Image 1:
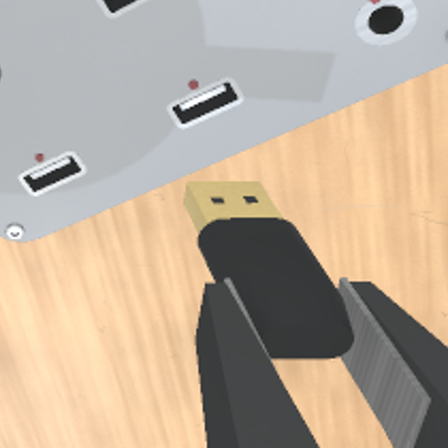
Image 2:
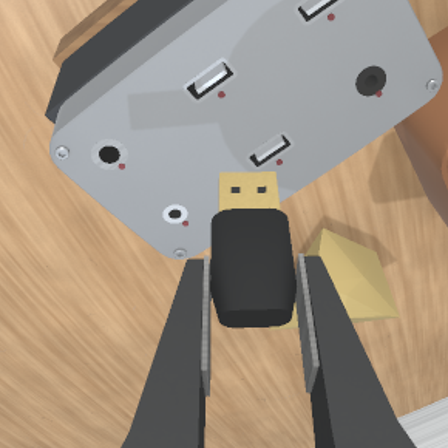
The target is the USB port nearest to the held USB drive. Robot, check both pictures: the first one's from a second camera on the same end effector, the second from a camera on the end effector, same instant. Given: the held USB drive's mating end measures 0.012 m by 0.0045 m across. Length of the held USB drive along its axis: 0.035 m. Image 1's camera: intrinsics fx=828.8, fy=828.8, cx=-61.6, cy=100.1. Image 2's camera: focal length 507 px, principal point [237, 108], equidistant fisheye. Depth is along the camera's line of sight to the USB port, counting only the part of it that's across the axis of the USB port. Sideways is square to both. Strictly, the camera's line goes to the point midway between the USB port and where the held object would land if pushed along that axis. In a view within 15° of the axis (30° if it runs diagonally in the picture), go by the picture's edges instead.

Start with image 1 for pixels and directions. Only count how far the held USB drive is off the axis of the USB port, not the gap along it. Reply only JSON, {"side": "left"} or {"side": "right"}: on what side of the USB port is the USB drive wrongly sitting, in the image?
{"side": "left"}

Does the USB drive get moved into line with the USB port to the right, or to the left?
right

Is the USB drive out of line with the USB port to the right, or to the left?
left

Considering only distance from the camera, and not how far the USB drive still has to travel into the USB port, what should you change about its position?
Move it farther from the camera

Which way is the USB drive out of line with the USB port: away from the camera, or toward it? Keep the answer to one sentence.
It is out of line toward the camera.

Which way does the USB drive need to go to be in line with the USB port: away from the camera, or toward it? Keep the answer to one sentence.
It needs to go away from the camera.

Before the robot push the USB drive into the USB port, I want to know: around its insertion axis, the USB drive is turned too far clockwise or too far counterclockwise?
Too far clockwise

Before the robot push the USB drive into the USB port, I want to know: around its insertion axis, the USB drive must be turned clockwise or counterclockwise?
Counterclockwise

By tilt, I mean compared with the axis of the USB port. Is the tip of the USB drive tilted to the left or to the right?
The tip is tilted to the left.
